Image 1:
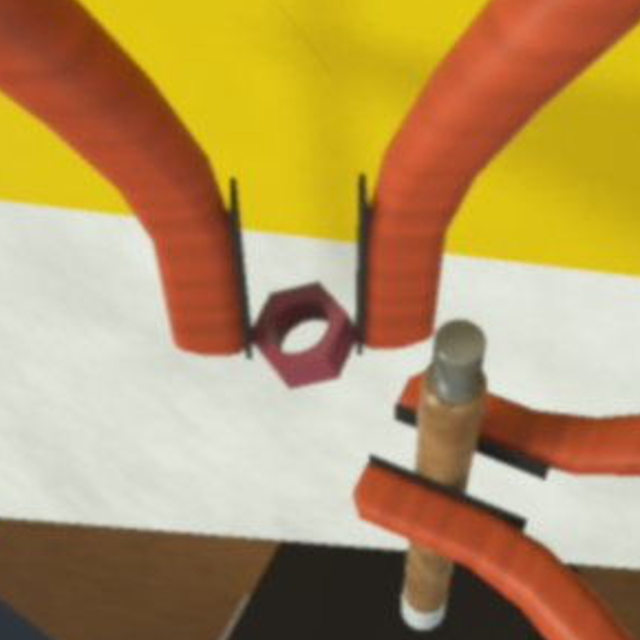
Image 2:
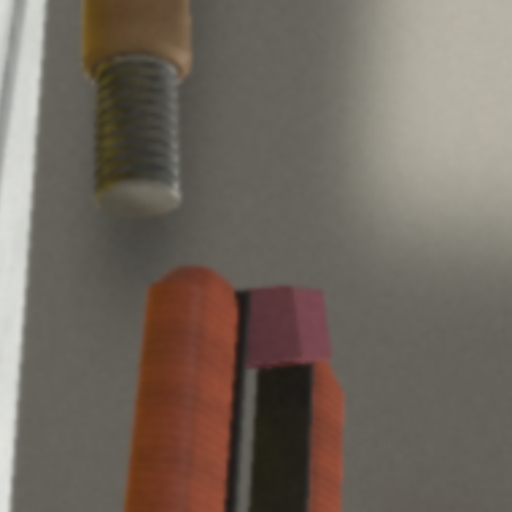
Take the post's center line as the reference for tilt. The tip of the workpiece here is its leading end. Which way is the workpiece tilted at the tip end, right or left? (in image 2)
Left

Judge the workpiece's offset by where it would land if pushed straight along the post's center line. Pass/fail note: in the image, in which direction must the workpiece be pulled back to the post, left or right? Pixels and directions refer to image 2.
Left

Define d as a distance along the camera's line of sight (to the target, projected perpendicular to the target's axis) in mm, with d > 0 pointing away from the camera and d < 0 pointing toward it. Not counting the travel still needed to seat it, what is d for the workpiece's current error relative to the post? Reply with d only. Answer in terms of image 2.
14.5

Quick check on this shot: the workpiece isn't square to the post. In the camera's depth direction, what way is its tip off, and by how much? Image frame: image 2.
Toward the camera, 14°

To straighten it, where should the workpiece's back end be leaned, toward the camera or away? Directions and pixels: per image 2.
It should be leaned toward the camera.
